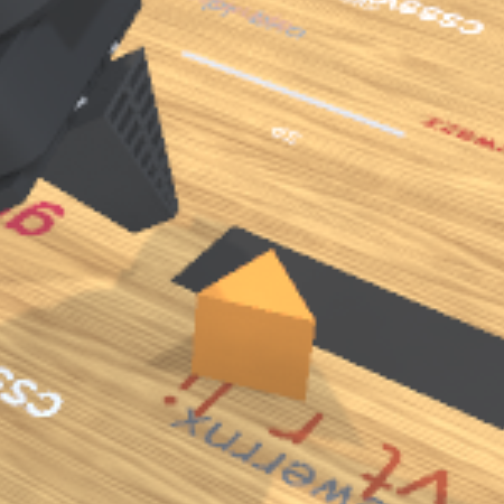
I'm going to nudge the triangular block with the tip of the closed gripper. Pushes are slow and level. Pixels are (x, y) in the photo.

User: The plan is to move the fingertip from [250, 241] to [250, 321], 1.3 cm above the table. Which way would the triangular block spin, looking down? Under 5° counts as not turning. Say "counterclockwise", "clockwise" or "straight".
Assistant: clockwise
